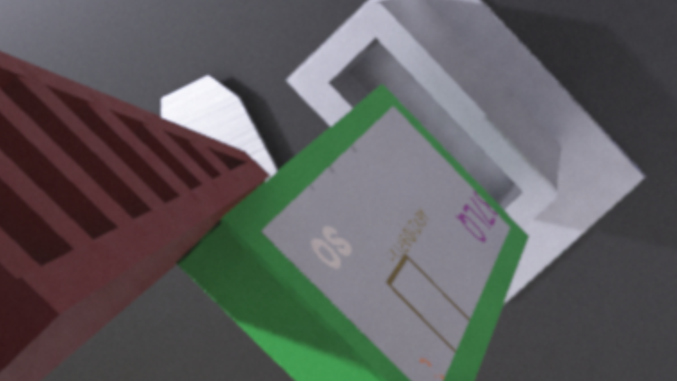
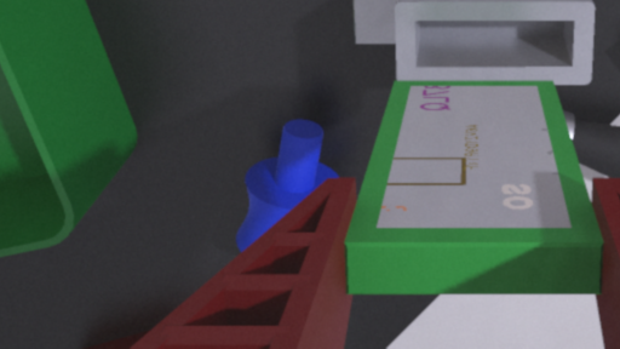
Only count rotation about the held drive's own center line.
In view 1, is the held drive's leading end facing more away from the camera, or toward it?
Away
